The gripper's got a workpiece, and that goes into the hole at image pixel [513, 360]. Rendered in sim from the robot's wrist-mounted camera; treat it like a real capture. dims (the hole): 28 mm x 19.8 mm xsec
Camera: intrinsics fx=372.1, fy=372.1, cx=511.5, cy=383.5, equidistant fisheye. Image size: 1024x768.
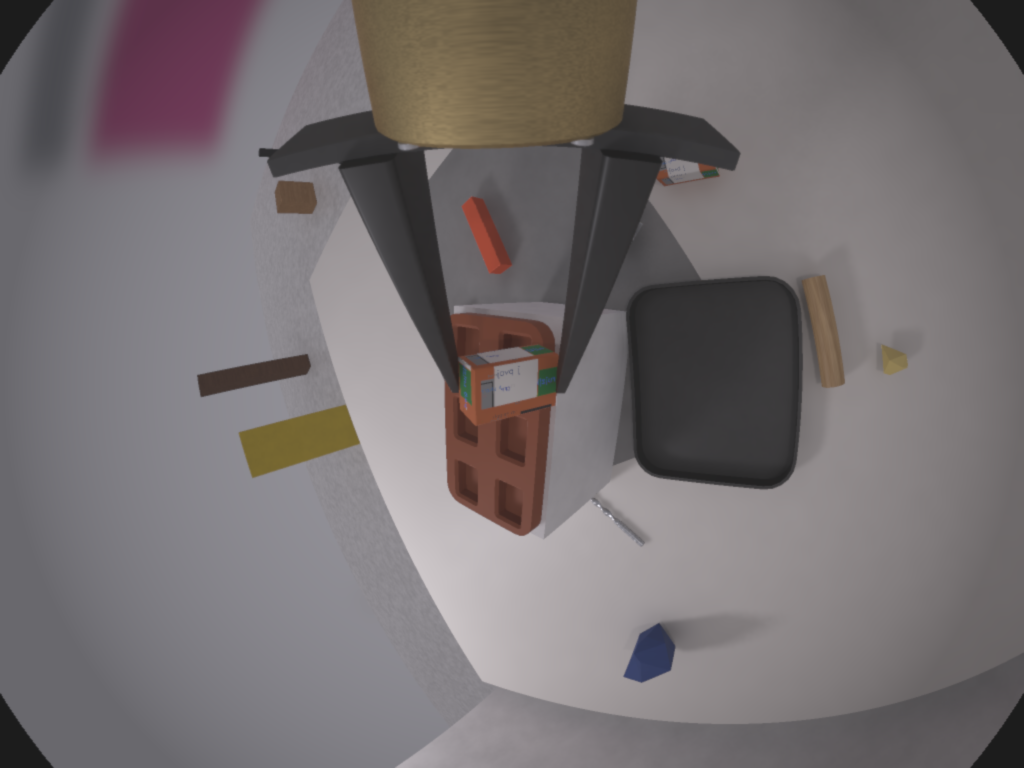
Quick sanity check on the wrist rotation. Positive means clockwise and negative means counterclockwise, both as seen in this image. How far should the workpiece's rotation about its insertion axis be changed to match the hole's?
-5°

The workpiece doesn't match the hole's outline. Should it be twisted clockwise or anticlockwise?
anticlockwise

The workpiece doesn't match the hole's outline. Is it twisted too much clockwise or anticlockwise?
clockwise

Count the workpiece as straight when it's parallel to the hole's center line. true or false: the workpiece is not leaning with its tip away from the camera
true

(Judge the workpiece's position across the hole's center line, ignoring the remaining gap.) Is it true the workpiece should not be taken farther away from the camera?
No

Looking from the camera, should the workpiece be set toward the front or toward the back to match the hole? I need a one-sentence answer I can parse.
It should be set toward the back.

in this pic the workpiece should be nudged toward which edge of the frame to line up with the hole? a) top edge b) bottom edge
a
